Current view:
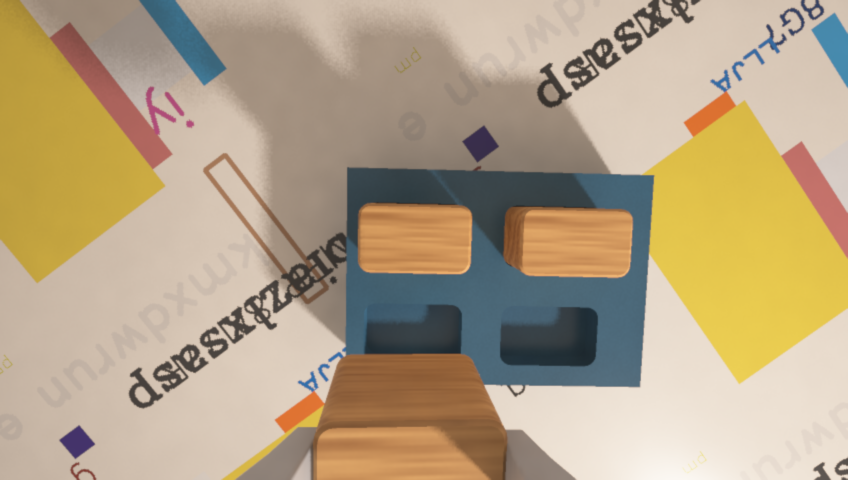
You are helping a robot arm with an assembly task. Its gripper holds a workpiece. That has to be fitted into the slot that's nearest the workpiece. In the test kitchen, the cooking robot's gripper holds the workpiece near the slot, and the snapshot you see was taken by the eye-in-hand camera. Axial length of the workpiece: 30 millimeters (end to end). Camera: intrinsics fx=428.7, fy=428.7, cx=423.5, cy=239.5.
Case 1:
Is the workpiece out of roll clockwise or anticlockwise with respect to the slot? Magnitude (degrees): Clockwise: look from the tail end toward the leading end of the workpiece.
0 deg
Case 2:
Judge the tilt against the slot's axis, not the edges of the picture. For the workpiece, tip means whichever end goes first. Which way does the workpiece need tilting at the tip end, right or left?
Right
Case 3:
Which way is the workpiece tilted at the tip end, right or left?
Left
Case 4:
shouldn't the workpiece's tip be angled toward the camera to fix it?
no
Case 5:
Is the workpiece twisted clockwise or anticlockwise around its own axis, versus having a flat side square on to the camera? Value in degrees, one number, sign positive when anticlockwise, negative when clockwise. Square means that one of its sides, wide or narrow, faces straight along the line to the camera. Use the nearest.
-5
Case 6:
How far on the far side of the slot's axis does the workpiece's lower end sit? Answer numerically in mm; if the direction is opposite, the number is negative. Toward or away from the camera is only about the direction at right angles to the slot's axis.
1.0
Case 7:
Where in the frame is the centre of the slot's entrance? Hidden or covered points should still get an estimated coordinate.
(412,334)
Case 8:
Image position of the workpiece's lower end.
(405,393)
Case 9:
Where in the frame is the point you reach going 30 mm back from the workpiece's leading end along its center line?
(411,477)
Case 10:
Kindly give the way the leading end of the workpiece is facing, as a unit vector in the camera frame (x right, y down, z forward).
[-0.07, -0.11, 0.99]
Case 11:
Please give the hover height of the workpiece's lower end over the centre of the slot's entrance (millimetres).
43.5 mm
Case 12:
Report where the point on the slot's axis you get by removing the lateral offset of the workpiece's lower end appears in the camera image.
(411,389)
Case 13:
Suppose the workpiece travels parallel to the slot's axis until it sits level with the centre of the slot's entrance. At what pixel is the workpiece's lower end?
(408,336)
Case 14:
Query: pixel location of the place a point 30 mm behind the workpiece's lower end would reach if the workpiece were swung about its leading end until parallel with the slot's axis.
(401,472)
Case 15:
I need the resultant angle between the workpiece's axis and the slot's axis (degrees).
4 deg
